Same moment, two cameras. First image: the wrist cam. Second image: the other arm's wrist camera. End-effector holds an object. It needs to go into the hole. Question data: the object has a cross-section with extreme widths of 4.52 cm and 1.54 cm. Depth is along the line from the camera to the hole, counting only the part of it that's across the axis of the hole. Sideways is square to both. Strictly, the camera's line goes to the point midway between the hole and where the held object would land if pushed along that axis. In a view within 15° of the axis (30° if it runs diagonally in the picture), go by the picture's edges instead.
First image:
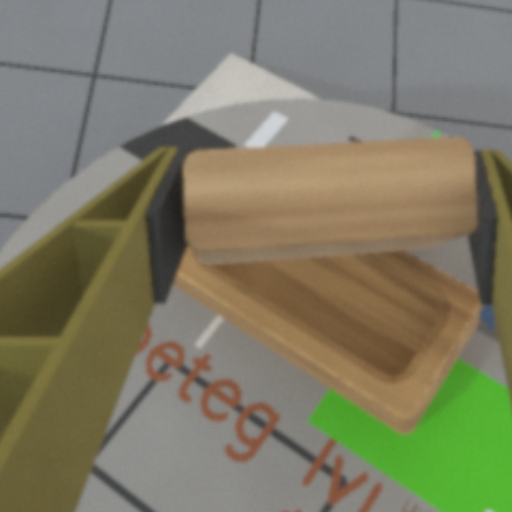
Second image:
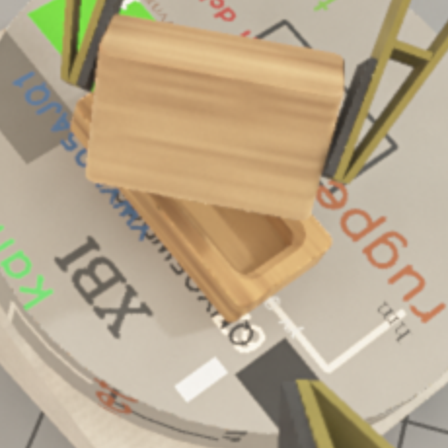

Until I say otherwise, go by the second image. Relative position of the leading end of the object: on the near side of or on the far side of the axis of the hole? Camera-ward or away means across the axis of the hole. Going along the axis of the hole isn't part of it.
near side

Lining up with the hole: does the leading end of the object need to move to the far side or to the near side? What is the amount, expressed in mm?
8 mm to the far side

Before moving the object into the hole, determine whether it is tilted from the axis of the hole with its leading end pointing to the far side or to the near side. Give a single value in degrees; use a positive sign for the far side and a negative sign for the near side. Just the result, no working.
-22.4

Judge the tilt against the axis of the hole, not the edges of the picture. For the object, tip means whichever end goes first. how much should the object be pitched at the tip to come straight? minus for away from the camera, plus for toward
-22.4°

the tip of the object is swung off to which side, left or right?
right

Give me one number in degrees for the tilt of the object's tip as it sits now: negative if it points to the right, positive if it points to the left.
-12.6°

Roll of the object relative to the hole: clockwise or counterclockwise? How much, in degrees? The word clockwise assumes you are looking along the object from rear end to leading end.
39.2° counterclockwise

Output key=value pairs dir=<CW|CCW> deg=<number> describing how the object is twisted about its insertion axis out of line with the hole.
dir=CCW deg=39.2

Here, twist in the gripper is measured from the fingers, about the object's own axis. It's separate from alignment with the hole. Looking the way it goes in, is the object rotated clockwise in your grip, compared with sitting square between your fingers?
No

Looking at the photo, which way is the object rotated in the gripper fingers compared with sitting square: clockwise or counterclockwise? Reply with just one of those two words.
counterclockwise

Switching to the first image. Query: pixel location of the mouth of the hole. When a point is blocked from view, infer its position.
(317, 277)

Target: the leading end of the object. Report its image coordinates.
(319, 214)

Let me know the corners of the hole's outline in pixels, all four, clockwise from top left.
(248, 189), (445, 303), (397, 378), (195, 251)

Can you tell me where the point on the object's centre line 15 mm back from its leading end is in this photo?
(326, 204)

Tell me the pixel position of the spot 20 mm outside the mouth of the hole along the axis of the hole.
(307, 224)

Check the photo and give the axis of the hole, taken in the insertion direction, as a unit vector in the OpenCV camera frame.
[0.03, 0.62, 0.78]

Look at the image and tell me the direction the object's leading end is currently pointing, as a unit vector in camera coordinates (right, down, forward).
[-0.15, 0.26, 0.95]

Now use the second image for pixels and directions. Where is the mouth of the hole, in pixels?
(204, 172)

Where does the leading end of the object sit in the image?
(200, 180)

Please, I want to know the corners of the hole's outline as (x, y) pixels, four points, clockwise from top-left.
(107, 109), (166, 74), (302, 235), (244, 275)

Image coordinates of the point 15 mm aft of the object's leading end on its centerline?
(212, 117)

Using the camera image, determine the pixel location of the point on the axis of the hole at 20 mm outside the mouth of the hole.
(227, 124)

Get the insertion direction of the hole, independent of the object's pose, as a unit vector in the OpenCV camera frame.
[-0.18, 0.38, 0.91]

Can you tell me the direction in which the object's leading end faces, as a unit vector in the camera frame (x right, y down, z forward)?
[-0.12, 0.74, 0.66]

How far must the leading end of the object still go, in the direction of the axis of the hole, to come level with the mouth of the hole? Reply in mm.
10 mm

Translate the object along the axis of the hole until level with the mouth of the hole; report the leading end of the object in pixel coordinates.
(189, 201)

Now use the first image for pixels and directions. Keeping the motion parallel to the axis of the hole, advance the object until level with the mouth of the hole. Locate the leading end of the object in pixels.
(323, 239)
